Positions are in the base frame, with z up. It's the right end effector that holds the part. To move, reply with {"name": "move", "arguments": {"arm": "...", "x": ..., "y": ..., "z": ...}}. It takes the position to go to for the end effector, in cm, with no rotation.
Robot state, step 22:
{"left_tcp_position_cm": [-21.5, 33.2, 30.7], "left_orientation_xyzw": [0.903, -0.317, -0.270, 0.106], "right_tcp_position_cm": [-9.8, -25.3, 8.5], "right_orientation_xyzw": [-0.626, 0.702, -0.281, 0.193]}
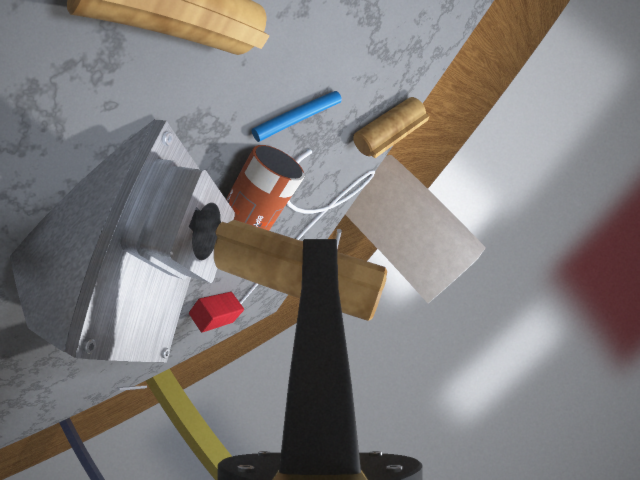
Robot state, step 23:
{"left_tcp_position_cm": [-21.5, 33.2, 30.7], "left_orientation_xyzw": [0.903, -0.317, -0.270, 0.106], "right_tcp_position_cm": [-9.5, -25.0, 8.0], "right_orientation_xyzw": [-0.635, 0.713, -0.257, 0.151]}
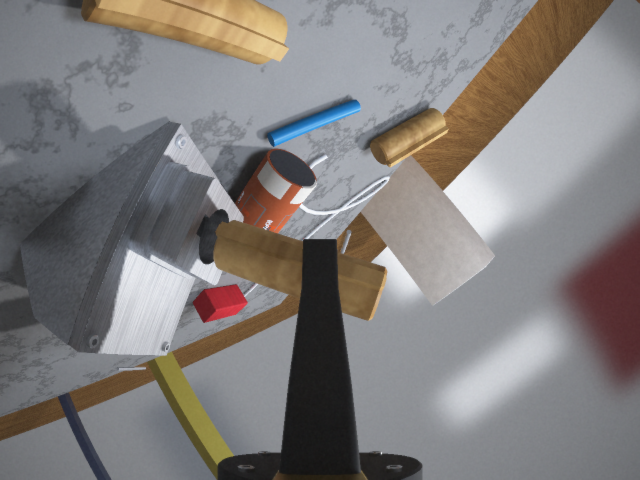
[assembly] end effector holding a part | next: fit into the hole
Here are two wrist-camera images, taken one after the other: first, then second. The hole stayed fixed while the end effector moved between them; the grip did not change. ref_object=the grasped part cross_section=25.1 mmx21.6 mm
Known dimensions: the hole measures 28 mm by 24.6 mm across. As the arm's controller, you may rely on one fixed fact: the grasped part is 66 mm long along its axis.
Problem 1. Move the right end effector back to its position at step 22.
{"name": "move", "arguments": {"arm": "right", "x": -9.8, "y": -25.3, "z": 8.5}}
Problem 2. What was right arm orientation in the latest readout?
[-0.635, 0.713, -0.257, 0.151]
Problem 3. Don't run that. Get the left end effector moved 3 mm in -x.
{"name": "move", "arguments": {"arm": "left", "x": -21.8, "y": 33.2, "z": 30.7}}
